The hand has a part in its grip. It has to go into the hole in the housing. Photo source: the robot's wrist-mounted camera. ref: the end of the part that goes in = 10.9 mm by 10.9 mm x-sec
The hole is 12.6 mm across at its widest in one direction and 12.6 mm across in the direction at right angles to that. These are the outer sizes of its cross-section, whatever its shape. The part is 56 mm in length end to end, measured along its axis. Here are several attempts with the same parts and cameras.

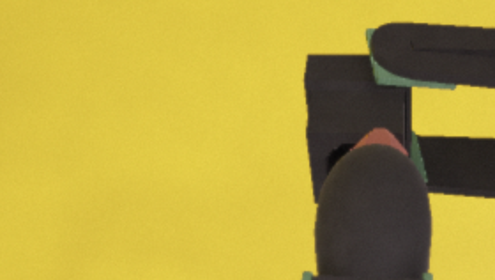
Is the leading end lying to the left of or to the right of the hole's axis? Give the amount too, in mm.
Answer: 4.2 mm right
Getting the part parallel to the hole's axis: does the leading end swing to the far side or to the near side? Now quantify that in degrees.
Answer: 0°
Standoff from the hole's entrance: 0.2 mm

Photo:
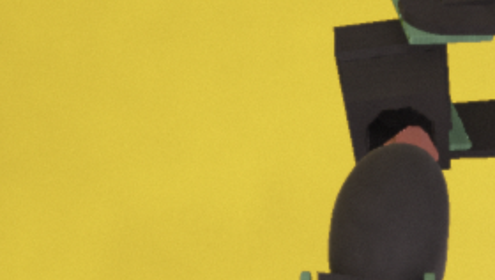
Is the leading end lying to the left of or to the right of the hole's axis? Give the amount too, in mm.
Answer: 2.8 mm right
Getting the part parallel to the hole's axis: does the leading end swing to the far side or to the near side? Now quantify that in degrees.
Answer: 1° to the far side
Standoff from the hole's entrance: 0.7 mm

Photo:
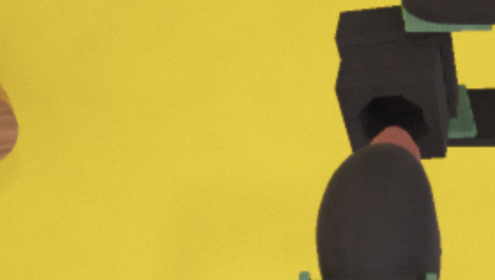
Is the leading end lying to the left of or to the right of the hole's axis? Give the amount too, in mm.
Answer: 0.8 mm right
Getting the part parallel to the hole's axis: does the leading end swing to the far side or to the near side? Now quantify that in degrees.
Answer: 0°
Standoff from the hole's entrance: 3.6 mm

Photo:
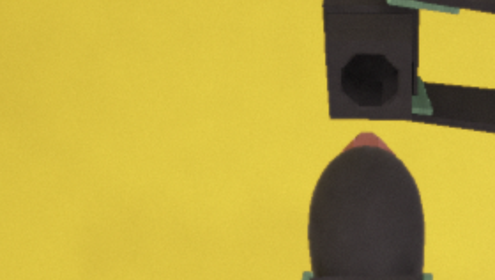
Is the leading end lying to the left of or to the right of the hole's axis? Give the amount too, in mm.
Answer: 0.6 mm right
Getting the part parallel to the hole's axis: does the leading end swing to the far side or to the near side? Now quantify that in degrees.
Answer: 6° to the far side
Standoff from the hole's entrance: 28.7 mm

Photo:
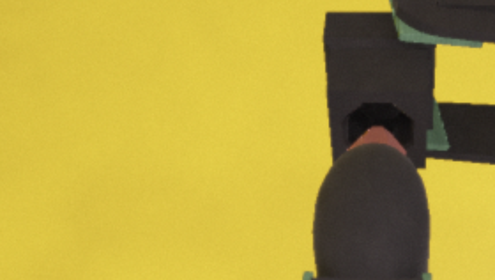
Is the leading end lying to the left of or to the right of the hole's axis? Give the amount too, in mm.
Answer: 0.1 mm left
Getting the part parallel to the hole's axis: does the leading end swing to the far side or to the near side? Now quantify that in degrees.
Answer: 0°
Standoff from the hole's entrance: 1.1 mm

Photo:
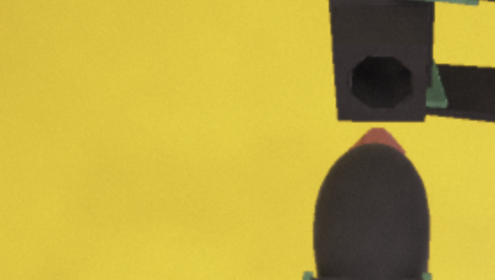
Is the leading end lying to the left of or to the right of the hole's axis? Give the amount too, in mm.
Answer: 0.0 mm
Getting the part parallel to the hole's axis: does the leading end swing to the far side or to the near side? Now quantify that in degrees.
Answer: 0°
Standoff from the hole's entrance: 16.2 mm

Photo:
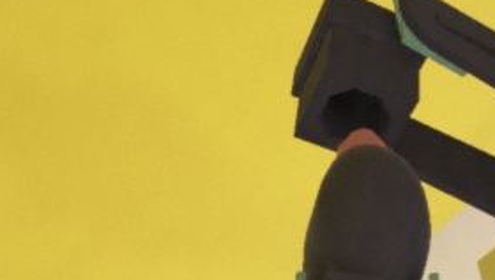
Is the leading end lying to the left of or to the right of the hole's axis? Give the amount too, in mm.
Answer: 1.9 mm right
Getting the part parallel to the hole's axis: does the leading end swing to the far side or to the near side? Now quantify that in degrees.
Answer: 1° to the near side
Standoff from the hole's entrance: 4.6 mm

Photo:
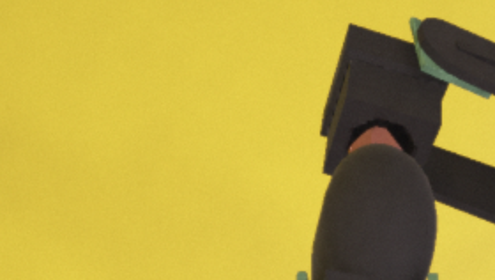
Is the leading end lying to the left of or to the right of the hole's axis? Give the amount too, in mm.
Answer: 0.6 mm left
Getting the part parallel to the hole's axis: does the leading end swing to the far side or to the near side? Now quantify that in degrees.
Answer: 4° to the far side
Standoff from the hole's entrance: 0.4 mm
